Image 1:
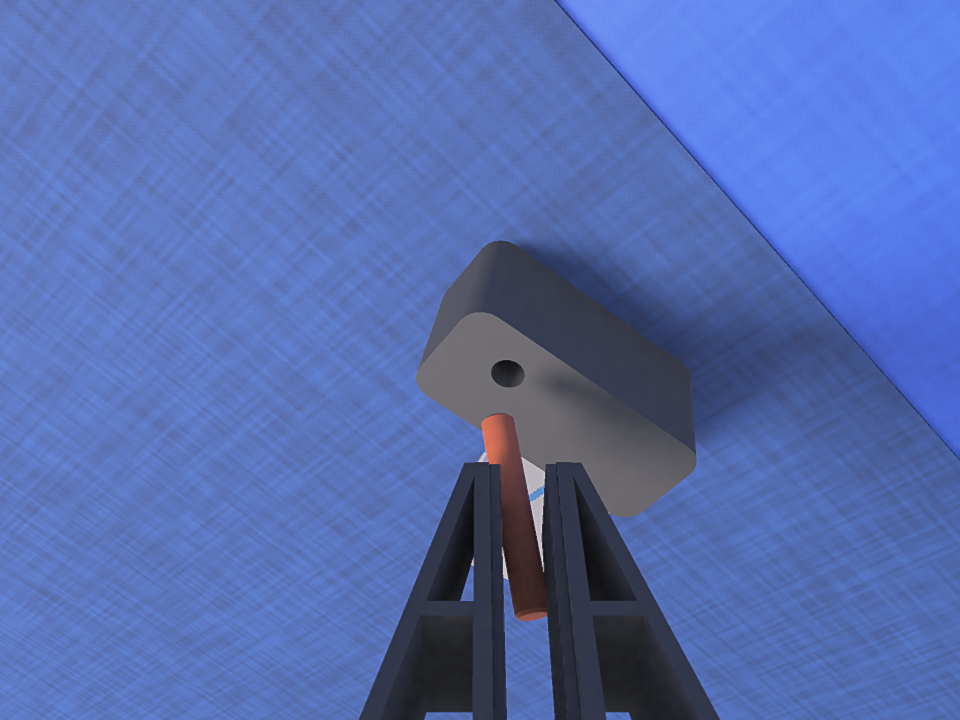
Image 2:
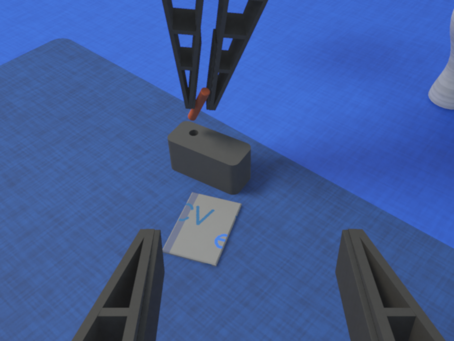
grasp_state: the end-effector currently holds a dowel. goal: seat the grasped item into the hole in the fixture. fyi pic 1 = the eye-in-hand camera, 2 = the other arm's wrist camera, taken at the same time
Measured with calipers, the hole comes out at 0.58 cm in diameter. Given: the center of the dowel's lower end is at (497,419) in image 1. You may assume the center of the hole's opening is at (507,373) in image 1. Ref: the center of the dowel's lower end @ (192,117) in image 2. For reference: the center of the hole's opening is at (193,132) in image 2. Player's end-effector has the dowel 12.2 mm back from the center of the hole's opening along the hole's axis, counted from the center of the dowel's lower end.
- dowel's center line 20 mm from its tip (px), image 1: (519,538)
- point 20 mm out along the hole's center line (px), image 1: (491,451)
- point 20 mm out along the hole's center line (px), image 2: (191,106)
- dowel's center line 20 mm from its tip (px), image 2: (200,101)
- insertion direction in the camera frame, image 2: [0.02, 0.71, 0.70]
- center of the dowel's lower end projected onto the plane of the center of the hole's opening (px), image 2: (193,132)
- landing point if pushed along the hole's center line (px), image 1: (506,373)
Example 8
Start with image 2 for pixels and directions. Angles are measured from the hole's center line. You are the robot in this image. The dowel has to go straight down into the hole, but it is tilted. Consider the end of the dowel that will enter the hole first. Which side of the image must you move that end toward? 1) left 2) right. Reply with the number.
2
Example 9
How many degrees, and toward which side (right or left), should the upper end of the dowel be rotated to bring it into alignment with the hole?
16° to the left
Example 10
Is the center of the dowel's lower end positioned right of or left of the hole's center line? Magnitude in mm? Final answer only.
0.2 mm left
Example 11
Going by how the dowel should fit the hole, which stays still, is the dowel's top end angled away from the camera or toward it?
The top end is angled 25 degrees toward the camera.
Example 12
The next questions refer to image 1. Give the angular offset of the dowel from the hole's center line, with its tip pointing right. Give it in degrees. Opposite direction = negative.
-20
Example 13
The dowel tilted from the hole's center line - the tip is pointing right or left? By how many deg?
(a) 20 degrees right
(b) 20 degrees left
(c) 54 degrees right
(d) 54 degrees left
b
